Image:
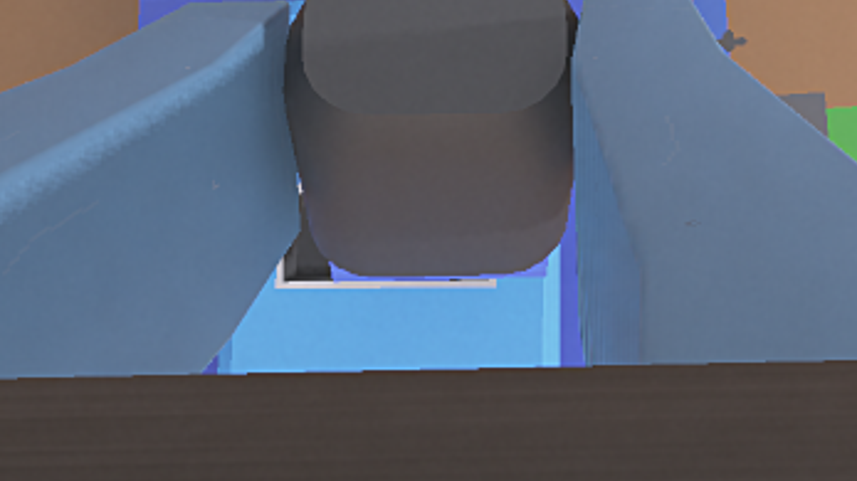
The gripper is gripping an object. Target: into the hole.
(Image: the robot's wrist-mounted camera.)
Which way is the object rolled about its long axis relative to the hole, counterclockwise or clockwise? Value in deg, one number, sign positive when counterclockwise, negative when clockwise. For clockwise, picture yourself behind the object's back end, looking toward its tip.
+1
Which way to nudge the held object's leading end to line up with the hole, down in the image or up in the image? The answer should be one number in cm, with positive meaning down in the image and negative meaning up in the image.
-0.01
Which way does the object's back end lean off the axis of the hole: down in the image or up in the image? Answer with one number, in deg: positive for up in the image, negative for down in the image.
+21
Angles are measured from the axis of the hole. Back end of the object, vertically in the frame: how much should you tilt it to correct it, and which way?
21°, down
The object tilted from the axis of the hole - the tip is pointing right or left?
left
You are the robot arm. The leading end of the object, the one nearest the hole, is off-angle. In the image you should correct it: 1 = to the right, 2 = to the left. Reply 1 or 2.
1
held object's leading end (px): x=440, y=227
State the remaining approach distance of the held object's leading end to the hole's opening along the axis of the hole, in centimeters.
Hard to tell when looking along the axis: about 0.50 to 2.40 cm. A look from the side would settle it.
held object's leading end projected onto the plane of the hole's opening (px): x=446, y=226
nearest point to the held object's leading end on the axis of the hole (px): x=378, y=226
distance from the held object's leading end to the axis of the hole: 0.57 cm
